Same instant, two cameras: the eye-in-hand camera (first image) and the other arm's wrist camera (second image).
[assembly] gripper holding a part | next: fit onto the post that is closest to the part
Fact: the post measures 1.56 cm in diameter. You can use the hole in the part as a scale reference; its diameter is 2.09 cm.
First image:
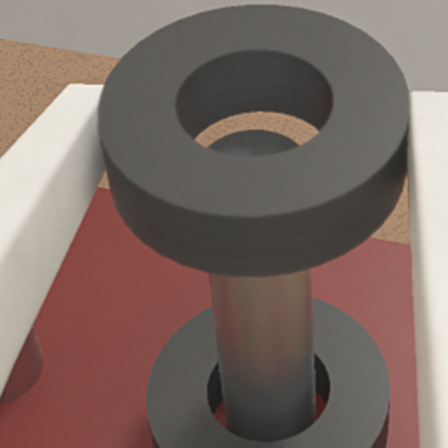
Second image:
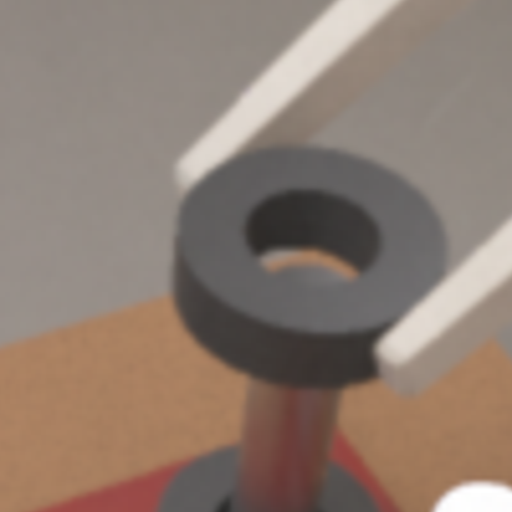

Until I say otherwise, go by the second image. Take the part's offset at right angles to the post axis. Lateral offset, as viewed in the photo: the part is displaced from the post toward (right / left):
Left
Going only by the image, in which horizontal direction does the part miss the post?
Leftward
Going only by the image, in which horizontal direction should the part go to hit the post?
Rightward
